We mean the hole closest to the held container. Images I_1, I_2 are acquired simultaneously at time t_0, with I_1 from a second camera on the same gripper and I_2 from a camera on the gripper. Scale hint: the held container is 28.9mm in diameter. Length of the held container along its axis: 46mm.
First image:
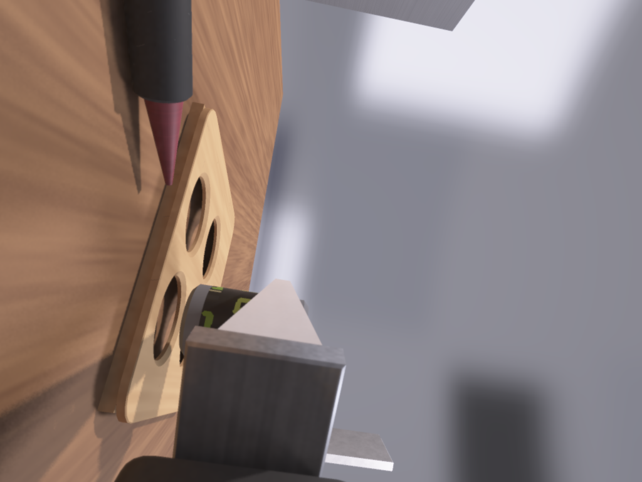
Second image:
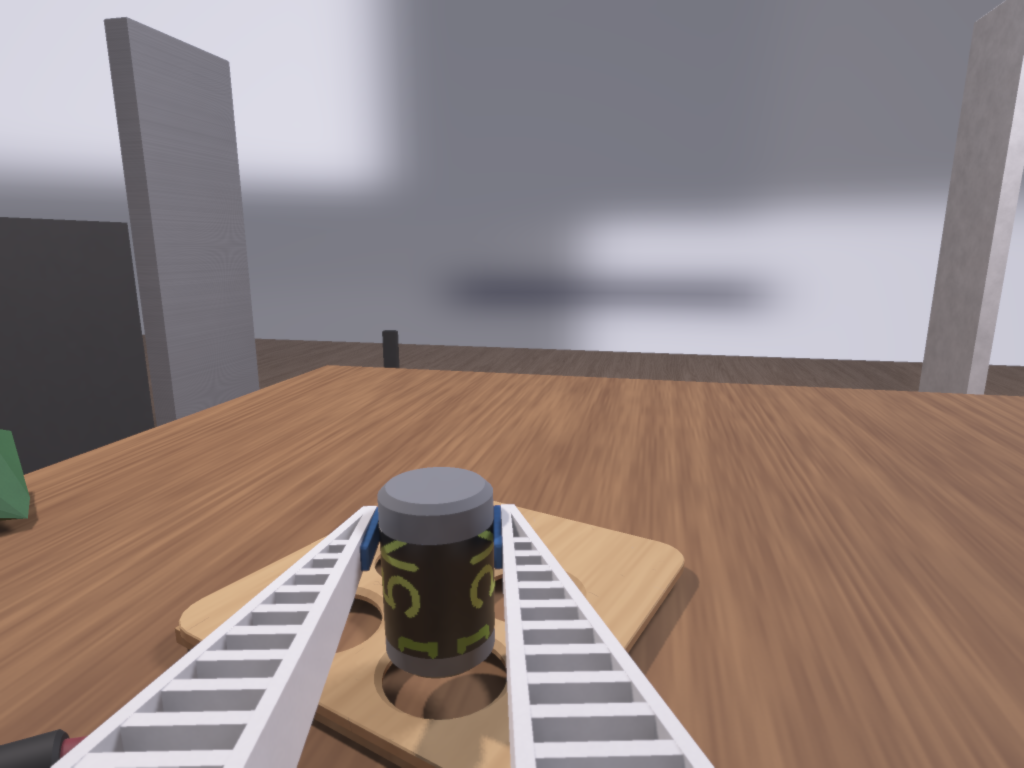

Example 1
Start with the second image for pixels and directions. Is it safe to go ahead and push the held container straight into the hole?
Yes. It's lined up and straight, so push it straight in.

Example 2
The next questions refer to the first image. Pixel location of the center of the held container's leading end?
(189, 318)

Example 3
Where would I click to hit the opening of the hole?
(171, 317)

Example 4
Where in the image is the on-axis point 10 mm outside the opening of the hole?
(196, 321)

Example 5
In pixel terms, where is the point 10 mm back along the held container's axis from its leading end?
(214, 322)

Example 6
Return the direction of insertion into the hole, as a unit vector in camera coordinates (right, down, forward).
[-0.98, -0.17, -0.07]

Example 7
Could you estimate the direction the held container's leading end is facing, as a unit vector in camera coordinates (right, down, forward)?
[-0.98, -0.16, -0.06]

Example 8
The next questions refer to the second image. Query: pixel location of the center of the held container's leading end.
(441, 647)

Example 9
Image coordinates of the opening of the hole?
(445, 668)

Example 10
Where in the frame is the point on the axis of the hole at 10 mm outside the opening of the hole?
(444, 636)

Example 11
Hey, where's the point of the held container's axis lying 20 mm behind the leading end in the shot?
(438, 579)

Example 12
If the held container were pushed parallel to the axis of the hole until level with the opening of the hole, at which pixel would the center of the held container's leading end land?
(441, 670)

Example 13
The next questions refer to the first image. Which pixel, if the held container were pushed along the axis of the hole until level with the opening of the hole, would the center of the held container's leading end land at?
(171, 316)
